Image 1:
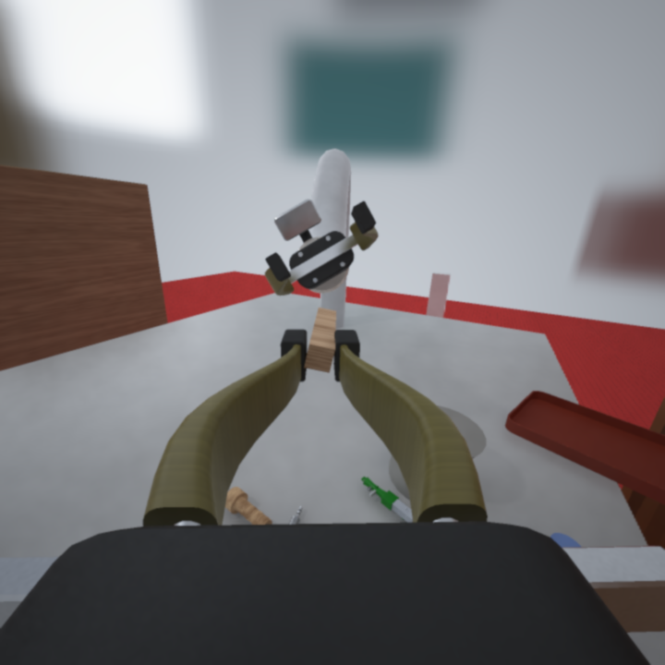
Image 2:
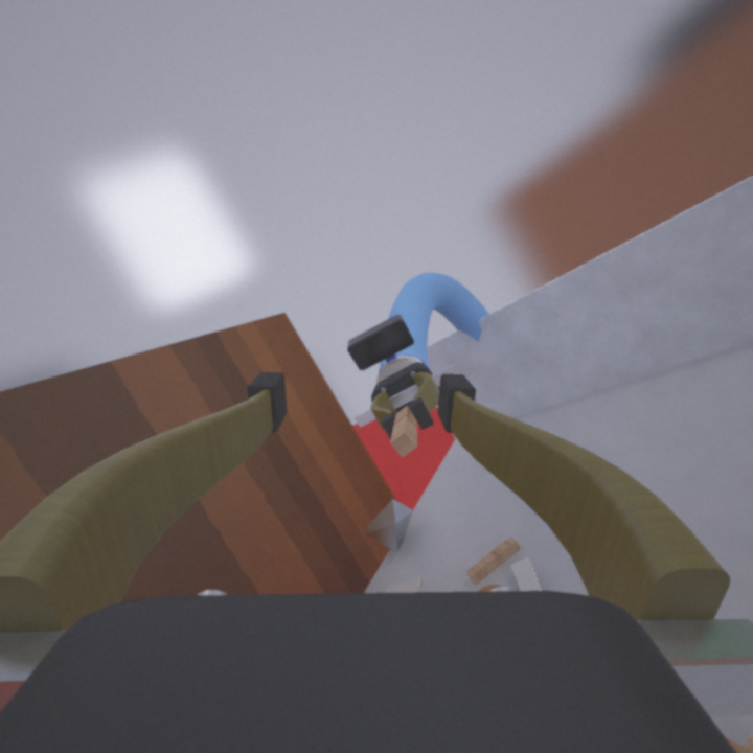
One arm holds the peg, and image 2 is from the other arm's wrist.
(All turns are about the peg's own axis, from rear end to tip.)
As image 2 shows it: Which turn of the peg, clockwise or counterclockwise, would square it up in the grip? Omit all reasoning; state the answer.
Clockwise
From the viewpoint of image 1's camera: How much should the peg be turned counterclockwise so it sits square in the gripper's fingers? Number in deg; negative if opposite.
11
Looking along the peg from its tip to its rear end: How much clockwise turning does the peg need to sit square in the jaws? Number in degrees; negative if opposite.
11
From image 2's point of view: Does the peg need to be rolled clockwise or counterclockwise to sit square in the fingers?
Clockwise
